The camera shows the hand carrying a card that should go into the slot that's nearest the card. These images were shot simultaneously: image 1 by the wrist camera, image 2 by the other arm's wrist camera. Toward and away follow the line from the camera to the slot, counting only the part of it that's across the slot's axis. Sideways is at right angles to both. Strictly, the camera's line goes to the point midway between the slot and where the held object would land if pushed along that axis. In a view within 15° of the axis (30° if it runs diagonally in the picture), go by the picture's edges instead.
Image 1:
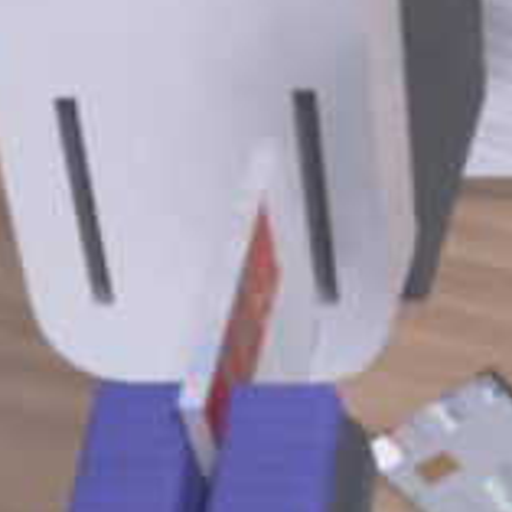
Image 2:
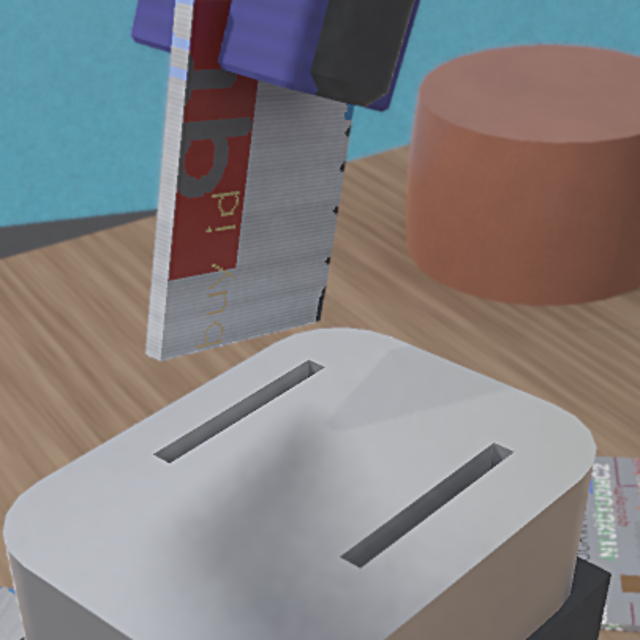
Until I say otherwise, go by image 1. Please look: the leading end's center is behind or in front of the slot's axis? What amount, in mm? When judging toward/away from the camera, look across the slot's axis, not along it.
0.4 mm in front
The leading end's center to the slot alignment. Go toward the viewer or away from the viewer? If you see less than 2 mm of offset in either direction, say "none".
none
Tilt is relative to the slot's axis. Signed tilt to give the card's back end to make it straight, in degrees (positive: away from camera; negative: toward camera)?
-12°
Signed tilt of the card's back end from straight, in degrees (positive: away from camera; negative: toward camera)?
+12°
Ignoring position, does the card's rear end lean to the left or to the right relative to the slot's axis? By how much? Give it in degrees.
7° right
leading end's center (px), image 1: (289, 237)
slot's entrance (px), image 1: (315, 200)
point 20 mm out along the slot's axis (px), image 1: (269, 302)
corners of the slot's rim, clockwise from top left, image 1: (290, 89), (316, 88), (340, 304), (316, 304)
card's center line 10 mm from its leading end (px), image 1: (270, 311)
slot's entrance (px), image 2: (242, 409)
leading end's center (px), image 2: (237, 337)
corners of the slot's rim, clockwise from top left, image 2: (152, 454), (308, 359), (325, 367), (169, 463)
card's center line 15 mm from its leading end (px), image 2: (256, 189)
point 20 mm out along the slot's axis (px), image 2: (235, 235)
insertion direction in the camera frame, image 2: [0.05, 0.74, 0.67]
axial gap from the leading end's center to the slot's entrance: 9.3 mm
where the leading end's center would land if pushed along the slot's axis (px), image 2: (241, 413)
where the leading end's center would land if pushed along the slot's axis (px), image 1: (309, 194)
